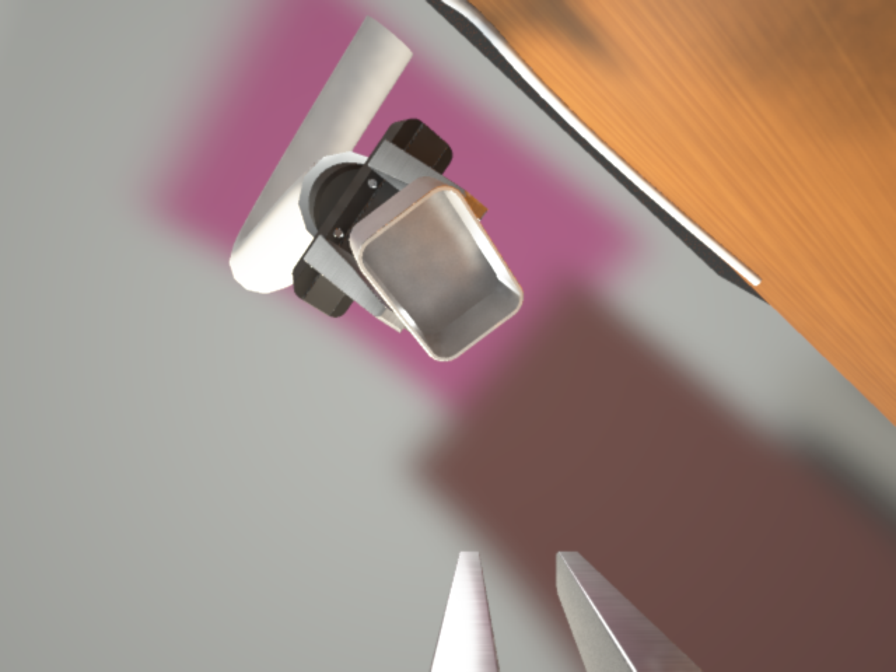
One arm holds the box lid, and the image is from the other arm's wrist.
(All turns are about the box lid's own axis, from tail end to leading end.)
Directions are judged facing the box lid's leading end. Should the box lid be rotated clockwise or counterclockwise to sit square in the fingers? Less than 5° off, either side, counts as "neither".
Counterclockwise

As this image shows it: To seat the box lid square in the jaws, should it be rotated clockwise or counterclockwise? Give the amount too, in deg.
Counterclockwise, 17°

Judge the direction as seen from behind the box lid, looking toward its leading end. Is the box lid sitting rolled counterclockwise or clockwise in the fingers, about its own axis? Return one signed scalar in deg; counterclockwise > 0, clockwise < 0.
17

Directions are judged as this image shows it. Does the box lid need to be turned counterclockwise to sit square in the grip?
Yes

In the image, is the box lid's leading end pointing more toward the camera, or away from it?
Toward
